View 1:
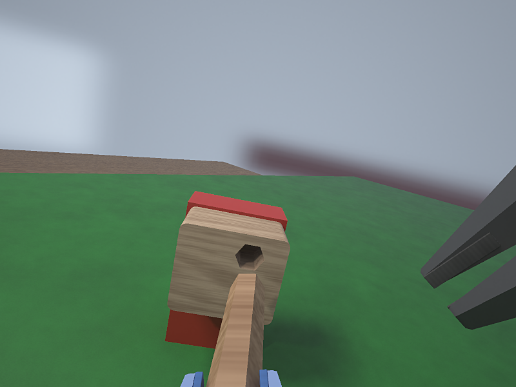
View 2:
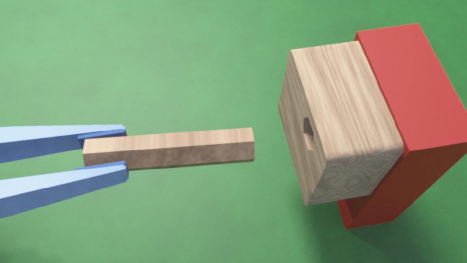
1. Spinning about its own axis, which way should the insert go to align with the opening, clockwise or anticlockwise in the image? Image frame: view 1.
It should go clockwise.
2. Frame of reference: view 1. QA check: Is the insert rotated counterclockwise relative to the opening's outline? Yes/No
Yes
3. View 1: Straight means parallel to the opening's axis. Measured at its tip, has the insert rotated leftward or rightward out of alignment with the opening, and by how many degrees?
Rightward, 5°
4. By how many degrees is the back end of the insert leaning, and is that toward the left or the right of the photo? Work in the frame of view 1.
5°, toward the left.
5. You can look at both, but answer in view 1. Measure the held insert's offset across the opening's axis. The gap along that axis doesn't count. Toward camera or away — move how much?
4 mm toward the camera.
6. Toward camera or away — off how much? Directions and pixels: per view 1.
4 mm away from the camera.
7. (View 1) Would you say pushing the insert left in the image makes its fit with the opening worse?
Yes
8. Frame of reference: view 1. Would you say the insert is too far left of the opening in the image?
Yes
